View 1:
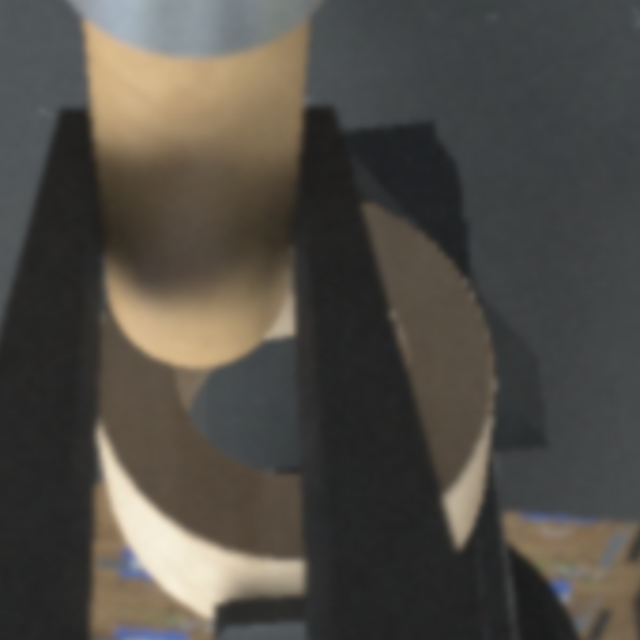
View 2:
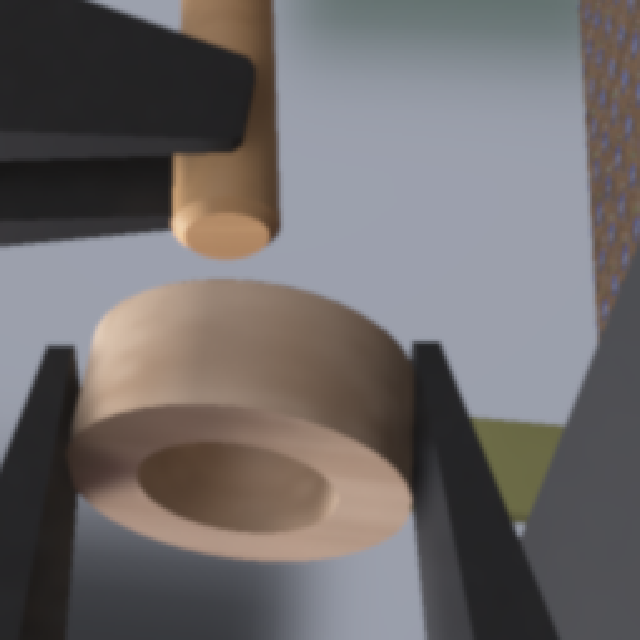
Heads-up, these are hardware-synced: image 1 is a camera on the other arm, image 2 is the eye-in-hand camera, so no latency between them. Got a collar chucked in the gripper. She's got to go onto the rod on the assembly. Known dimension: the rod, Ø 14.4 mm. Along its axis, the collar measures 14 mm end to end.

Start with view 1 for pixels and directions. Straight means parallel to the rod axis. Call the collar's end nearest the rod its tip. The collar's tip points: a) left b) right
a
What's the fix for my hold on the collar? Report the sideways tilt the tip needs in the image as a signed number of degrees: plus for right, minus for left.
3°
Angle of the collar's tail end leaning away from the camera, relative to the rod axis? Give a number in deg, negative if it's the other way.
-7
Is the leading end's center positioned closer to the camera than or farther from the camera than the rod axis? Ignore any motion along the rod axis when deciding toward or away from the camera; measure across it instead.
Farther
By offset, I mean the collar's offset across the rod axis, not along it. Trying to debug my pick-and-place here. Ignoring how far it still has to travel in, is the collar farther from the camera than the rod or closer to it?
Farther
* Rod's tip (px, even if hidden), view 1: (197, 285)
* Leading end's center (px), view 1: (291, 359)
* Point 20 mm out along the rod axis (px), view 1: (198, 382)
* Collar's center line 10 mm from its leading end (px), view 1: (293, 415)
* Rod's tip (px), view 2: (226, 237)
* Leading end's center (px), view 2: (252, 369)
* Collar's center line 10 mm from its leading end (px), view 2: (241, 452)
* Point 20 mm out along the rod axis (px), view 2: (226, 378)
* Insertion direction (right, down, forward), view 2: [-0.02, -0.75, 0.66]
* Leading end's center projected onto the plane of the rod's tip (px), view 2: (250, 200)
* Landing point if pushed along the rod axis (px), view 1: (302, 247)
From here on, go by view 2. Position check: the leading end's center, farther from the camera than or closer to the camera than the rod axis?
Closer
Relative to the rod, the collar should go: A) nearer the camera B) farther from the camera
B
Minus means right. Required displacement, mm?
3 mm
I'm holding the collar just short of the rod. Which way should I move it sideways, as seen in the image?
Left.
